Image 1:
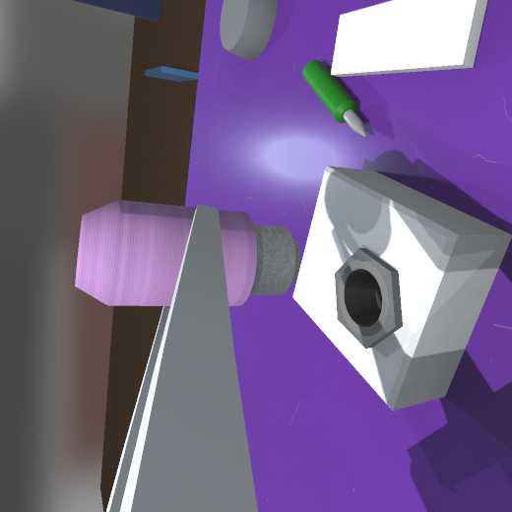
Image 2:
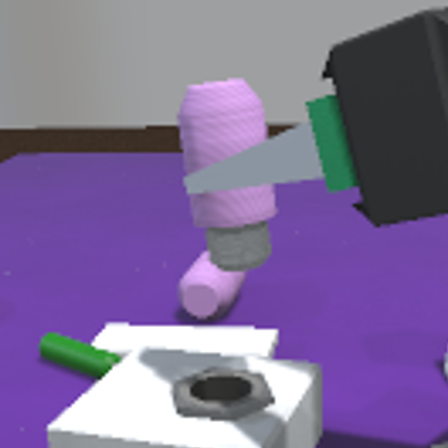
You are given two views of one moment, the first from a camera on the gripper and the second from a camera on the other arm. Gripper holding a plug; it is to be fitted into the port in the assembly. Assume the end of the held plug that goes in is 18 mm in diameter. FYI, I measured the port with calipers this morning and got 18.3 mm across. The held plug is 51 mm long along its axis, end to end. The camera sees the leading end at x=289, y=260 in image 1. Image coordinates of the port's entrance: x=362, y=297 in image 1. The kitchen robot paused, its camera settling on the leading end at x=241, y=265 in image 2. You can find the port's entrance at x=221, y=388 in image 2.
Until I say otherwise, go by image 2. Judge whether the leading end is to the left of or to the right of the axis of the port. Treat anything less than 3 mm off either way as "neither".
Right

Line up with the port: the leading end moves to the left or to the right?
Left

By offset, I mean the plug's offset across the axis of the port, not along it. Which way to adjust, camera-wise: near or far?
Near.

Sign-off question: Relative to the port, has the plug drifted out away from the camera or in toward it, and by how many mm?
Out away from the camera, 13.5 mm

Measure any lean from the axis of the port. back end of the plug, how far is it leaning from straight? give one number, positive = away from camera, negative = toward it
+3.3°

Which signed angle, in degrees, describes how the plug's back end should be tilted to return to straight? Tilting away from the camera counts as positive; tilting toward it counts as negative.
-3.3°
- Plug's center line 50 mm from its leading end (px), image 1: x=84, y=250
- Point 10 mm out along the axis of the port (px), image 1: x=336, y=299
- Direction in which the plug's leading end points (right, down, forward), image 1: [0.91, 0.09, 0.40]
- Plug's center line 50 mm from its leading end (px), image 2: x=216, y=87
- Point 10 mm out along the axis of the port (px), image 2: x=219, y=356
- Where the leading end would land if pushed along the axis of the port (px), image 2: x=246, y=368
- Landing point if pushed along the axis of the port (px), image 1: x=380, y=258

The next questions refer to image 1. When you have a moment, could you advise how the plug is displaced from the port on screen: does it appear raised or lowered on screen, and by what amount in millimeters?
Raised, 11.7 mm

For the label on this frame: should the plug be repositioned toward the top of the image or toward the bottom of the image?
Bottom
